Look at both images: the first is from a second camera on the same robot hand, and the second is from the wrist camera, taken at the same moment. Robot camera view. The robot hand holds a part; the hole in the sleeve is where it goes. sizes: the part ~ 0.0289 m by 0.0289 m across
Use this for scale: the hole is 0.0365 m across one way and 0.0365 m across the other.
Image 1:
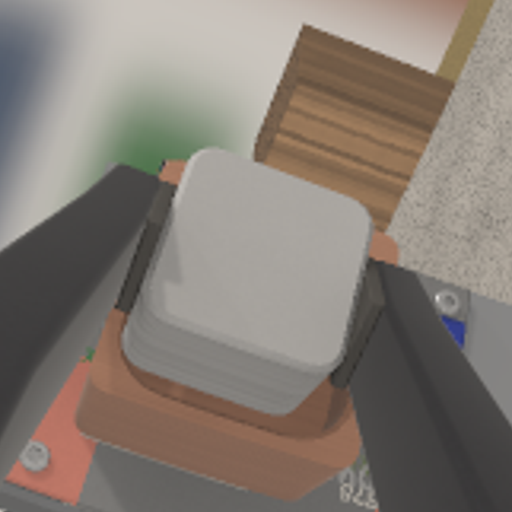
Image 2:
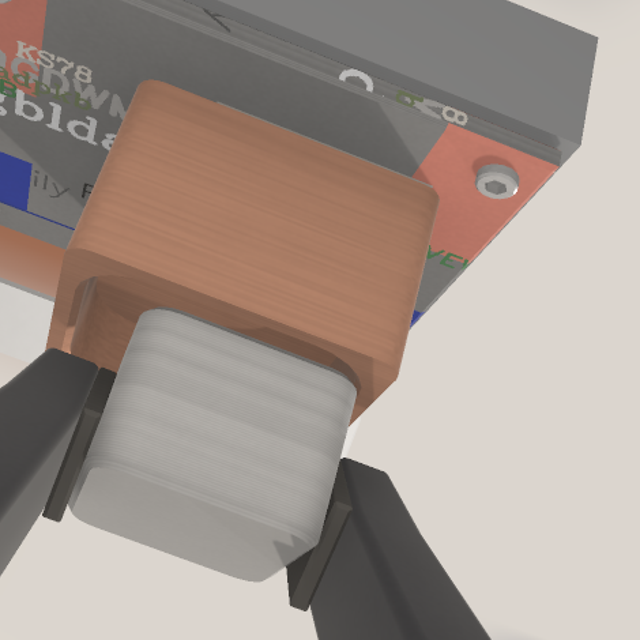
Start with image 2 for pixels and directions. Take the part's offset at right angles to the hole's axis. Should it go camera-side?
No.
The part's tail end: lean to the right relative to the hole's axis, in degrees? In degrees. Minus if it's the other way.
0
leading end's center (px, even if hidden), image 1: (229, 312)
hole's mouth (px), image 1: (255, 308)
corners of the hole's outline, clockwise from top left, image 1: (180, 176), (381, 249), (339, 448), (110, 372)
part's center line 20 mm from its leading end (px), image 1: (262, 258)
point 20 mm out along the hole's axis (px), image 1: (292, 255)
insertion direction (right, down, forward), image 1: [-0.29, 0.56, 0.78]
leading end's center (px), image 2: (232, 377)
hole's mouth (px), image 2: (202, 372)
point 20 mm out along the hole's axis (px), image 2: (154, 510)
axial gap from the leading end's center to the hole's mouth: 0.000 m
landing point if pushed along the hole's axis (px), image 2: (232, 376)
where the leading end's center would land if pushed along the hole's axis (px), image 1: (229, 312)
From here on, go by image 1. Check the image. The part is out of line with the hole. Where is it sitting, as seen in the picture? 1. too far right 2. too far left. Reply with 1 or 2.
2
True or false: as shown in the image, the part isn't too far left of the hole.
False
